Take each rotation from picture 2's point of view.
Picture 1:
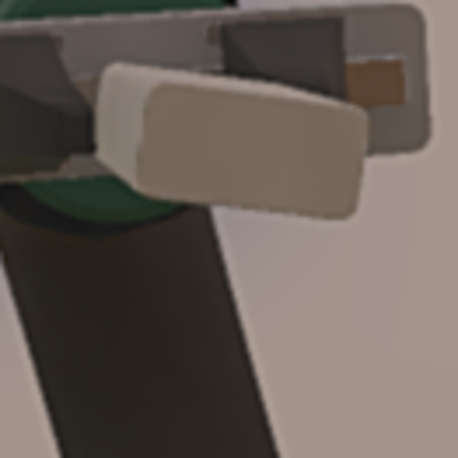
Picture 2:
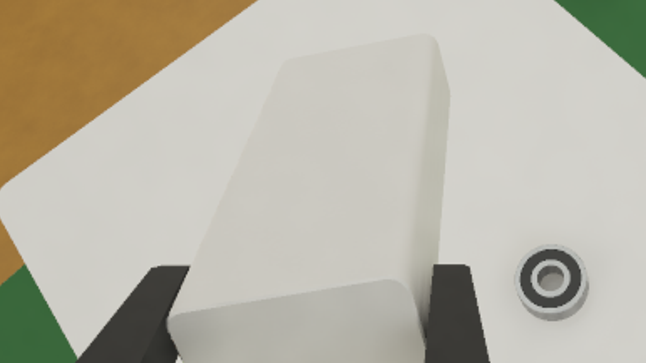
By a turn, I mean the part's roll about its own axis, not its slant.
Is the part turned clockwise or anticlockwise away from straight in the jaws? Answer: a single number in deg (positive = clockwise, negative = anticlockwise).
-11
